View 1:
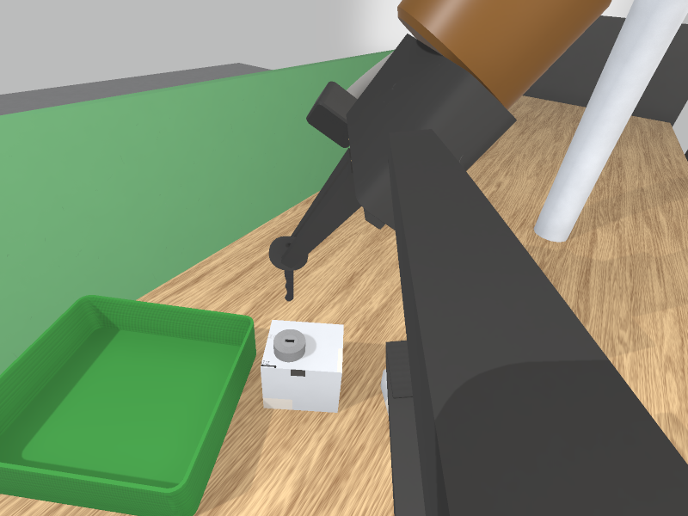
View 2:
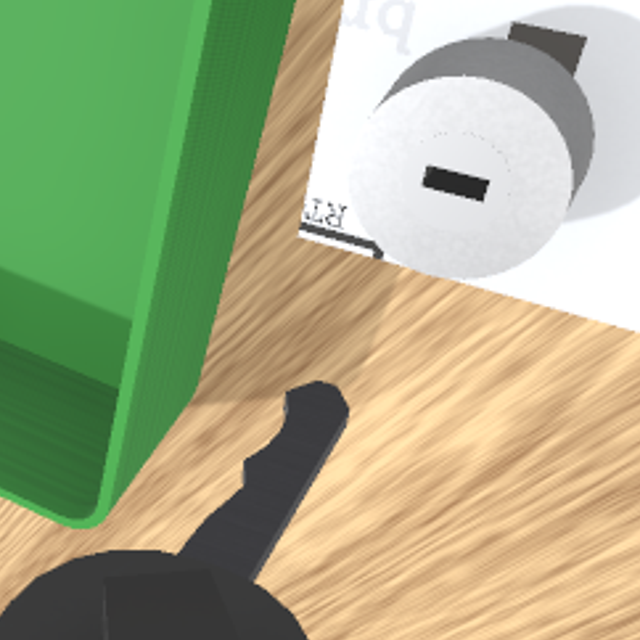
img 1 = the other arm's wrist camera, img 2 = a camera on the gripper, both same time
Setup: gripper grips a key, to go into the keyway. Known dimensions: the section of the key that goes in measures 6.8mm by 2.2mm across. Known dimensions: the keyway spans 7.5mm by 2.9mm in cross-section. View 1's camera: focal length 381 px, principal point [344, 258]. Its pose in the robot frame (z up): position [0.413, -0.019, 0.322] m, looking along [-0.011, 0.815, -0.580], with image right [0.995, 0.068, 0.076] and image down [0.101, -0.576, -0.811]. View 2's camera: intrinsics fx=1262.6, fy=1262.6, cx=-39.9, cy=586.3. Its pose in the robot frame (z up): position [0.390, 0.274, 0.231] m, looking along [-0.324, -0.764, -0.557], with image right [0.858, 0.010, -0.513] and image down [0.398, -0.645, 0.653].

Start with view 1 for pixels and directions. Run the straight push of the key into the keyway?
Not yet. Twist the key 3° clockwise, as seen from its tail end. Then guide it straight in.
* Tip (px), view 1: [289, 300]
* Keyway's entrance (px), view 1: [289, 340]
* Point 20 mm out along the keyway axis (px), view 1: [289, 323]
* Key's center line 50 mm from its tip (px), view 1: [288, 244]
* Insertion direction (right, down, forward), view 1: [-0.08, 0.81, 0.58]
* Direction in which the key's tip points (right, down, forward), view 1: [-0.08, 0.82, 0.57]
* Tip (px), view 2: [325, 391]
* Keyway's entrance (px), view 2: [455, 183]
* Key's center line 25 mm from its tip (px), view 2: [227, 547]
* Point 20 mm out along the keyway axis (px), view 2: [401, 269]
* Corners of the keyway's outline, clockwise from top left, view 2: [427, 164], [490, 180], [483, 202], [421, 186]
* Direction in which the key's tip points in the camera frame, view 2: [0.51, -0.64, 0.57]
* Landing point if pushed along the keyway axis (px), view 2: [454, 183]
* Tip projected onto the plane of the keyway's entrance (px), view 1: [289, 341]
